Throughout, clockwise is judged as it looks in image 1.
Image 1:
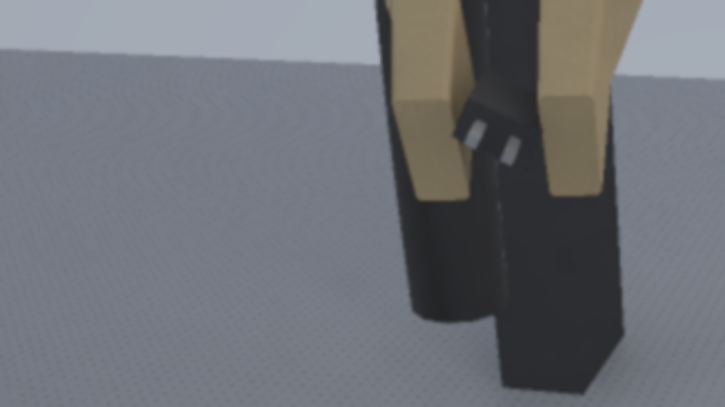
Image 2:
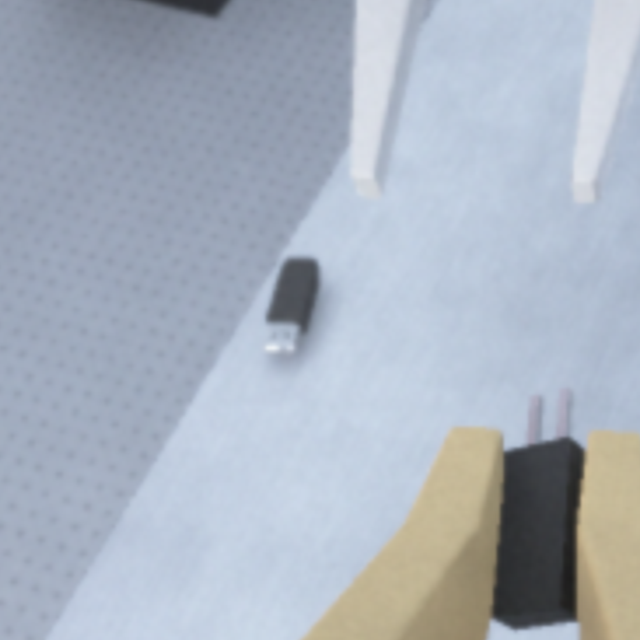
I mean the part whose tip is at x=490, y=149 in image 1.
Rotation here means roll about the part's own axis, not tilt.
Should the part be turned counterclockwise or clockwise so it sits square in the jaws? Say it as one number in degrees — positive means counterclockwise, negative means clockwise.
28
